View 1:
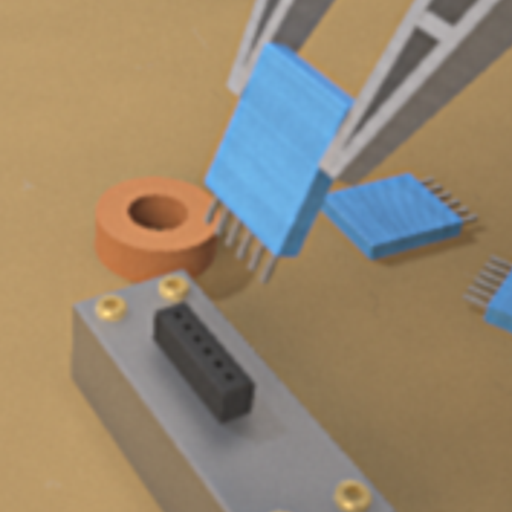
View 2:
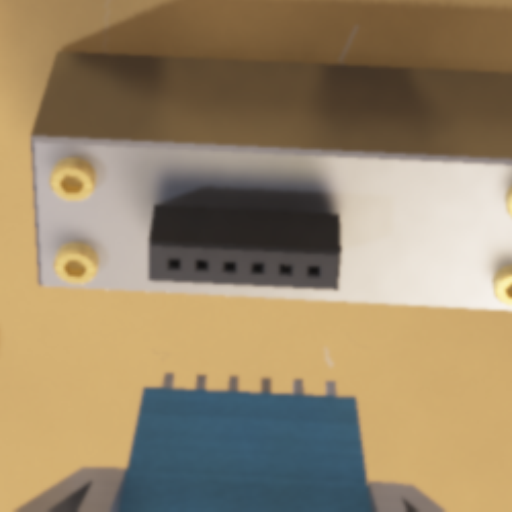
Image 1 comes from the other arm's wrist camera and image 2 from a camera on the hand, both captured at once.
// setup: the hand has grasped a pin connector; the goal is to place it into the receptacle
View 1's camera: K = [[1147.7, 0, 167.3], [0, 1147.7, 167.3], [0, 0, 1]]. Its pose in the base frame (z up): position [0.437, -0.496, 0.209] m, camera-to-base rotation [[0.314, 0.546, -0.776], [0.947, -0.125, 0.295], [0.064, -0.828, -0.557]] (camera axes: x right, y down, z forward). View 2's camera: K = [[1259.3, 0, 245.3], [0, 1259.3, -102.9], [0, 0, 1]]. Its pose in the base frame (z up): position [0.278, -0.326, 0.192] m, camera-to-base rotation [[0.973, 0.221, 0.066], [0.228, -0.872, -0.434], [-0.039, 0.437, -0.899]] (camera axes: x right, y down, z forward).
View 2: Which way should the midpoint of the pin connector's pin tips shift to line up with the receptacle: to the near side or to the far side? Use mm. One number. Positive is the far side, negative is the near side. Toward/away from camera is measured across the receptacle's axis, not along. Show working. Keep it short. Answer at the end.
View 2: tip at x=249, y=381, receptacle at x=243, y=268
View 1: tip at x=234, y=251, receptacle at x=203, y=344
Let g be the gap along the axis, d the offset away from view 2's camera, and s the offset to the right in view 2
s ≈ 1.4 mm
In view 2 it looks 11.8 mm out along the axis: 0.67 g + 0.74 d = 11.8
In view 1 it looks 15.9 mm out along the axis: 0.74 g - 0.39 d - 0.55 s = 15.9
Solving: g = 20.9 mm, d = -3.0 mm
Answer: 3.0
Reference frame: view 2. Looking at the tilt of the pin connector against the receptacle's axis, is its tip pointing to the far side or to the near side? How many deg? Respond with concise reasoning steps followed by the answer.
If it were straight, the pin connector would be seen about 47° from end-on
It's seen about 27° from end-on
Its rear end leans 47 - 27 = 20° to the near side, so its tip points to the far side
Answer: 20° to the far side
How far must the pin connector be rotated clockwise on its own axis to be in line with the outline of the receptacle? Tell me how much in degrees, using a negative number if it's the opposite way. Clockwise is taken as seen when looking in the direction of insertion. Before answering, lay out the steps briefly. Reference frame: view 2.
Across its tip, its midline runs from x=164, y=377 to x=335, y=385
Matched to the receptacle, that would run from x=164, y=377 to x=335, y=385
So it's rolled about 0°
Answer: 0
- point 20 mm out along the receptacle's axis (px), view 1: x=213, y=255
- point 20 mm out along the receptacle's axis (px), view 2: x=236, y=395
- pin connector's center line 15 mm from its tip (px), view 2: x=247, y=457
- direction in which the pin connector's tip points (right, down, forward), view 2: [0.02, -0.11, 0.99]
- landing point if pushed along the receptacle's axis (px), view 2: x=255, y=249
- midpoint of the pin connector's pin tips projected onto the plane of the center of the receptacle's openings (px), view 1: x=222, y=344
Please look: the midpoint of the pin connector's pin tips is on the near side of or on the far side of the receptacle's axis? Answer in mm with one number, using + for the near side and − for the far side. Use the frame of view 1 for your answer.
-0.7
